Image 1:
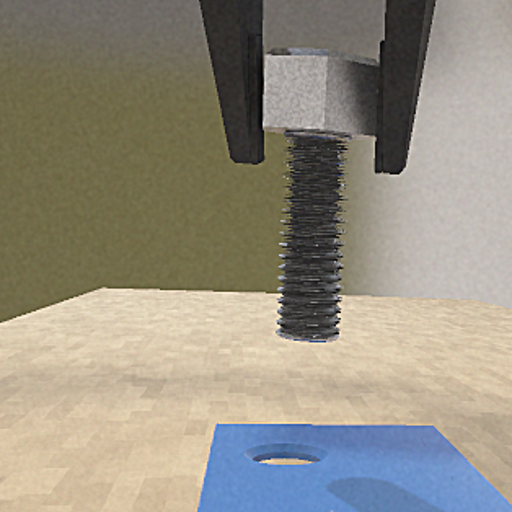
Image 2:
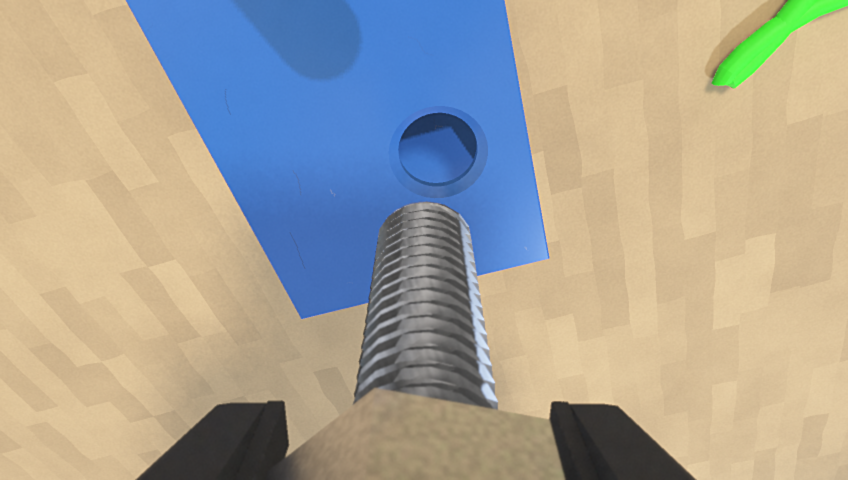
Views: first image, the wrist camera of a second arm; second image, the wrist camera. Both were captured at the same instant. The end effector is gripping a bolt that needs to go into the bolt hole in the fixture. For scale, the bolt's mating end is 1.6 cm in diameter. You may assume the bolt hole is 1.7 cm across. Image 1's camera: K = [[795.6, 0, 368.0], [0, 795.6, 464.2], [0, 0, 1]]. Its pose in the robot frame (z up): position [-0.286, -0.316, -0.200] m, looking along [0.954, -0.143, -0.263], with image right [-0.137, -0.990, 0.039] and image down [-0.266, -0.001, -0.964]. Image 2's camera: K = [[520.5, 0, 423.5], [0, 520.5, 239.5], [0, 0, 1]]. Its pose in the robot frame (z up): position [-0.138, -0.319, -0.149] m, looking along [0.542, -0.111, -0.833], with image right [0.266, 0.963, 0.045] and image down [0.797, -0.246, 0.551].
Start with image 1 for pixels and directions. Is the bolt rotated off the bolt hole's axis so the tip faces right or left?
left
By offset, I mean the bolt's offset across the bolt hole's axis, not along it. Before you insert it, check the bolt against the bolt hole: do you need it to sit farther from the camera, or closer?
Closer
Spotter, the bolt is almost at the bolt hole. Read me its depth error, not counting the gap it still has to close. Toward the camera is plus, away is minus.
-1.6 mm
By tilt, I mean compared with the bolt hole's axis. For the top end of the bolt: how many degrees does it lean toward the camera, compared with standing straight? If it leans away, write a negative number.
+3.5°
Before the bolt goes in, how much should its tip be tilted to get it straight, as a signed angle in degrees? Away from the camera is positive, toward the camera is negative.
-3.5°
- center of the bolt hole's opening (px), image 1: [286, 453]
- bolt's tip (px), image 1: [307, 336]
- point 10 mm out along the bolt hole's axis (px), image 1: [286, 414]
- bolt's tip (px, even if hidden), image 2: [424, 241]
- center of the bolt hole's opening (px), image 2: [438, 154]
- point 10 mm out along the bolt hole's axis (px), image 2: [442, 175]
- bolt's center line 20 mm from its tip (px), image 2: [424, 317]
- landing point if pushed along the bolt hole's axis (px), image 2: [418, 166]
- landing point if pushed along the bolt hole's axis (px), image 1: [305, 452]
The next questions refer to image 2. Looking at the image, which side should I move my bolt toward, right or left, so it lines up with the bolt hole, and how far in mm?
Right, 4.6 mm
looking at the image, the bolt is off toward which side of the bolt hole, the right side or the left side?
the left side
